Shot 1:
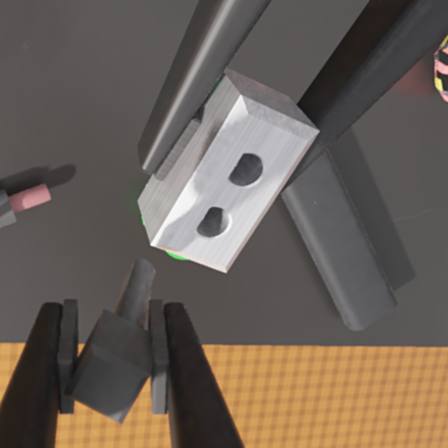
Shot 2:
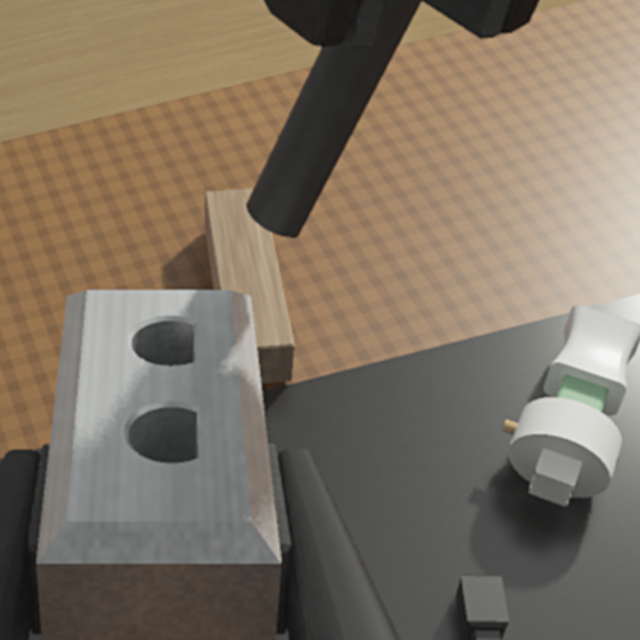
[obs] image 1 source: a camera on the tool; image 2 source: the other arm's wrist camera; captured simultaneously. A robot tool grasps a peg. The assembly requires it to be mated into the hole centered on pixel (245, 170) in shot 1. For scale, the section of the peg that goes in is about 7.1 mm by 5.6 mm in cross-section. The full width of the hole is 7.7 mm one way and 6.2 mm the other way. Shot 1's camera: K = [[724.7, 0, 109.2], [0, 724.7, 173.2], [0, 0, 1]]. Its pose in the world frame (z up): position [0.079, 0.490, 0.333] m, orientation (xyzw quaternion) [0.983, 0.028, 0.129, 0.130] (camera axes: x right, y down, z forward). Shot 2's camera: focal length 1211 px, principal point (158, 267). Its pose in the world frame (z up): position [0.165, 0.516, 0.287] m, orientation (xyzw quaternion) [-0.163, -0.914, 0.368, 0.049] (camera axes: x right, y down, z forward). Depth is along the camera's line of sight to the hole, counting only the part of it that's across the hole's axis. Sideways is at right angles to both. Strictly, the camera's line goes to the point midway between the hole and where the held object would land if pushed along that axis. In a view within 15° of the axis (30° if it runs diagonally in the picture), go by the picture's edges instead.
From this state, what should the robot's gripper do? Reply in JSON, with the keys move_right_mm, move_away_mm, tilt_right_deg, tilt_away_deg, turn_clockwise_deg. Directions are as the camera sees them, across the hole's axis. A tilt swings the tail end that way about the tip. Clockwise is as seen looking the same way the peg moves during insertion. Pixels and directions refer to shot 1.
{"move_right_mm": 28.6, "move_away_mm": -10.0, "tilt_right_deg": 9, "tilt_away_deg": 18, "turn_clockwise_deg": 1}
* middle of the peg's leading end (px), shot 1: (138, 273)
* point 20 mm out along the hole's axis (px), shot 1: (276, 221)
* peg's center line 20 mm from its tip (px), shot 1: (126, 315)
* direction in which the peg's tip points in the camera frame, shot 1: [0.15, -0.25, 0.96]
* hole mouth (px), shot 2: (171, 431)
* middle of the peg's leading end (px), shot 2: (277, 215)
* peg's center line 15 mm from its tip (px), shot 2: (337, 98)
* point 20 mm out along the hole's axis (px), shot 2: (173, 236)
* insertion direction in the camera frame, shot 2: [0.00, 0.84, 0.54]
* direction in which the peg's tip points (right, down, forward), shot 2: [-0.33, 0.74, 0.58]
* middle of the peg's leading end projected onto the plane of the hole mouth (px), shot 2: (274, 261)
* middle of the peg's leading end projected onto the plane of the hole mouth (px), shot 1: (134, 258)
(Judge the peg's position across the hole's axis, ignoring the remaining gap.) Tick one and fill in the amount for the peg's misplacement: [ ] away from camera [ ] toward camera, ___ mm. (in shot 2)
Away from camera, 29 mm
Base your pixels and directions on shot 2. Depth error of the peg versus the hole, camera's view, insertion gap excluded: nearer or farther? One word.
farther
